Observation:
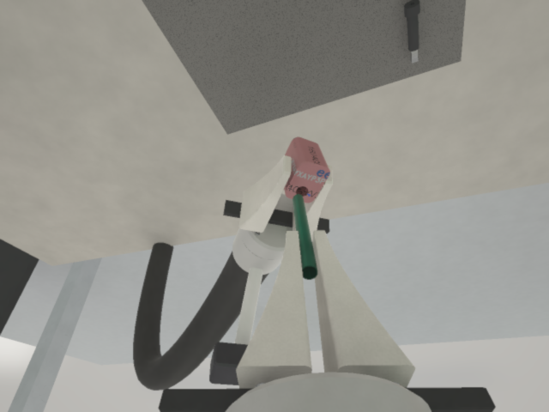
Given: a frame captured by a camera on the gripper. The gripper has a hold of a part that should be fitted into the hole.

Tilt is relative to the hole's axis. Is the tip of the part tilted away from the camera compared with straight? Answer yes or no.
yes
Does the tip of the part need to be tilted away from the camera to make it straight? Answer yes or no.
no
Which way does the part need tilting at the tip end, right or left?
Left
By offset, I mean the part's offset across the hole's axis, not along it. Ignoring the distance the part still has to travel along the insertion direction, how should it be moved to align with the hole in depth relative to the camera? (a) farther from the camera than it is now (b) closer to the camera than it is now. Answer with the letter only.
a
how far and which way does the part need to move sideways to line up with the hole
4.0 mm right
